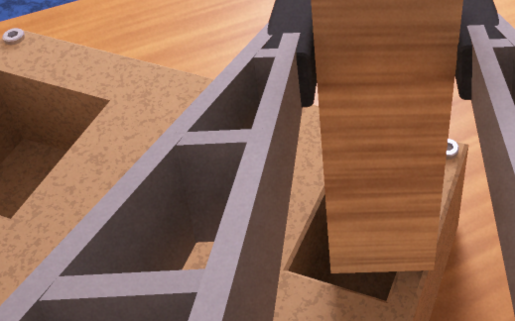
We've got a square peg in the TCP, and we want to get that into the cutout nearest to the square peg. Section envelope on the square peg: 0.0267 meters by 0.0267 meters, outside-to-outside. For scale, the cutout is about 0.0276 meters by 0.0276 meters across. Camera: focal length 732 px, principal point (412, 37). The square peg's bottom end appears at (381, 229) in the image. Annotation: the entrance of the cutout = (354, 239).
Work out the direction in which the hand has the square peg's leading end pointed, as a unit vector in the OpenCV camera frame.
[-0.04, 0.74, 0.67]

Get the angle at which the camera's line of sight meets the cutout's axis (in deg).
32 degrees

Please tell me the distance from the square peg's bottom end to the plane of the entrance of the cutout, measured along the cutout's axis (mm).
2.5 mm

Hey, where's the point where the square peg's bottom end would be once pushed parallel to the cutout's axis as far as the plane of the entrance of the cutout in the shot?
(381, 234)

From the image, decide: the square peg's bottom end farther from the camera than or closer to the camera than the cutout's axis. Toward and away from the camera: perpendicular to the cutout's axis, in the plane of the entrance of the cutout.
Farther

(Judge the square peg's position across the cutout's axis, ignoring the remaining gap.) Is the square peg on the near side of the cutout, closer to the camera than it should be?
No

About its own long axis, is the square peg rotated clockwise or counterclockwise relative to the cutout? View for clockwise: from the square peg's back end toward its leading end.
Counterclockwise

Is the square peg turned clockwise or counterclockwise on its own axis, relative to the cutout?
Counterclockwise

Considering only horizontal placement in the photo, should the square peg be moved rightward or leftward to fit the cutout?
It should be moved leftward.

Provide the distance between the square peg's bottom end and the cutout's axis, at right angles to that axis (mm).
7.5 mm

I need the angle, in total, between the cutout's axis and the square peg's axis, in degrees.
0 degrees
